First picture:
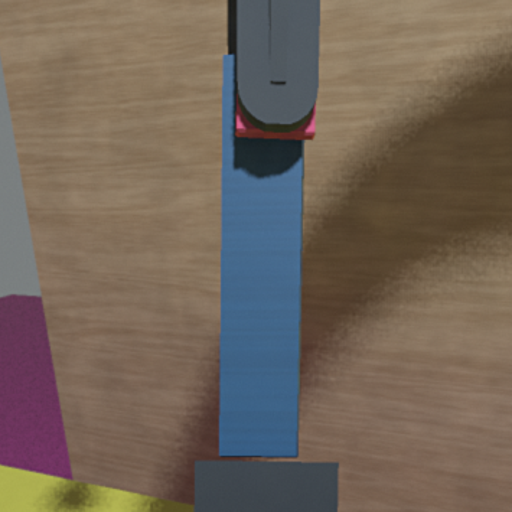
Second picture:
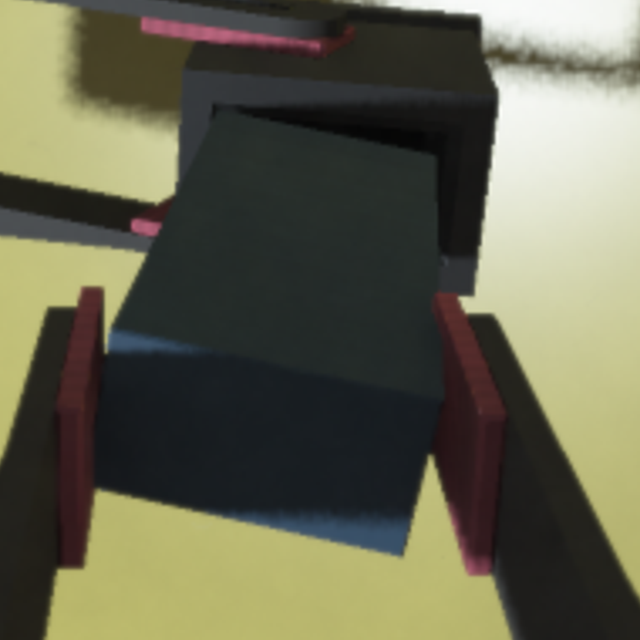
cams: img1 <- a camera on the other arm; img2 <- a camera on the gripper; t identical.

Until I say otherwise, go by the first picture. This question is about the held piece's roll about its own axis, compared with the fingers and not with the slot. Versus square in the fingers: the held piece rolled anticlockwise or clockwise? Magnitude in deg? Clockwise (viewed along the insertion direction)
9 deg clockwise

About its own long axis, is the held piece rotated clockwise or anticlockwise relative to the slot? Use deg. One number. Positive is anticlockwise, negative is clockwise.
-7

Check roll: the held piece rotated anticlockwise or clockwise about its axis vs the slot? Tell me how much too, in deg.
7 deg clockwise

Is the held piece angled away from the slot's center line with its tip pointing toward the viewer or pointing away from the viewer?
Away

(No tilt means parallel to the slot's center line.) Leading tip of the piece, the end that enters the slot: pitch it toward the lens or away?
Toward the lens

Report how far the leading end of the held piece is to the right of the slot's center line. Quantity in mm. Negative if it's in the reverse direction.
0.1

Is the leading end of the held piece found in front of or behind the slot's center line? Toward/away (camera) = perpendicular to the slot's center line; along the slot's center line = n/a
In front

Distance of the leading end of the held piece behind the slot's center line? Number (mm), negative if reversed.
-2.3
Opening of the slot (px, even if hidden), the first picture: (261, 465)
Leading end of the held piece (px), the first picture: (262, 457)
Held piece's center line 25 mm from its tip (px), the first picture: (263, 349)
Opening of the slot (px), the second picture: (331, 185)
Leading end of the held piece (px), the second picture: (314, 187)
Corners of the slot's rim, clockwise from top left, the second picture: (225, 117), (449, 136), (434, 252), (217, 233)
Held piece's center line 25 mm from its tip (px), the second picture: (302, 245)
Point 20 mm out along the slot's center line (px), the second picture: (330, 230)
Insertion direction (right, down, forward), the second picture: [0.06, -0.34, 0.94]
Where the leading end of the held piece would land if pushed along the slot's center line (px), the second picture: (314, 184)
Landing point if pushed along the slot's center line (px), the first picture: (262, 464)

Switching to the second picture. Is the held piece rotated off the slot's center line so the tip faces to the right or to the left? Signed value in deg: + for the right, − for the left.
3
